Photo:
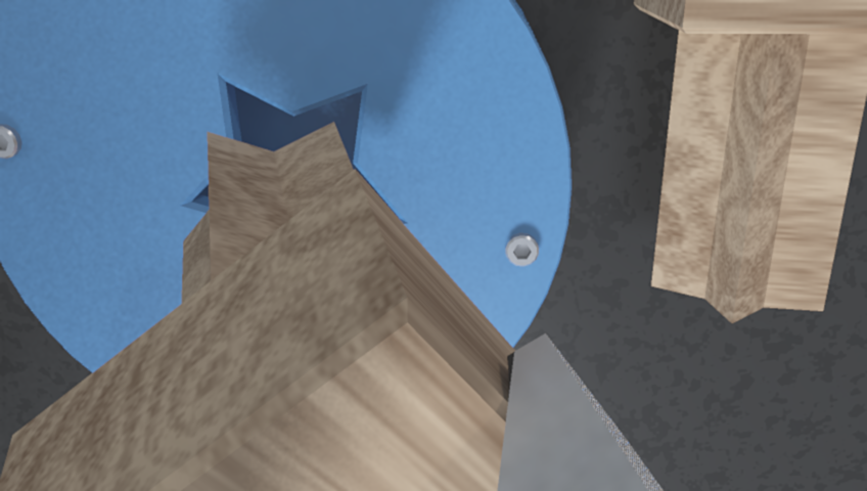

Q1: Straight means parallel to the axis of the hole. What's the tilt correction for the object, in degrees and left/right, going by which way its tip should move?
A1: 18° right

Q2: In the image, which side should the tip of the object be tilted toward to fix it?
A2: Right

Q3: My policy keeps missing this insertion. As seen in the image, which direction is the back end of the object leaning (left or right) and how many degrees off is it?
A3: Right, 18 degrees

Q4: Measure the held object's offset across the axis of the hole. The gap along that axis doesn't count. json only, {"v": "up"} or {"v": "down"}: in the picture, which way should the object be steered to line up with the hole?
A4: {"v": "down"}

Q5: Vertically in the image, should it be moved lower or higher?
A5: Lower

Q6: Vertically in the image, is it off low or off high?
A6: High

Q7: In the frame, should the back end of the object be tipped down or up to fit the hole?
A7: up

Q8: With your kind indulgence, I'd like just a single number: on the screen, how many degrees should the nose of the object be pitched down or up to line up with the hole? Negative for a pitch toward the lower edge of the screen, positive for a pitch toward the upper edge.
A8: -8°

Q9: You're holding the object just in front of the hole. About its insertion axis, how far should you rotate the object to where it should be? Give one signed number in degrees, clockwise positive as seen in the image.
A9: +3°

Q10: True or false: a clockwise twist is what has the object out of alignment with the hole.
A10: False

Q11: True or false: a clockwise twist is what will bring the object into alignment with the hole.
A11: True

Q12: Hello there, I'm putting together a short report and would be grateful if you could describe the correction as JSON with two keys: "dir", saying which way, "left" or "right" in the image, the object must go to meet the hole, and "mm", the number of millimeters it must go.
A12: {"dir": "left", "mm": 1}
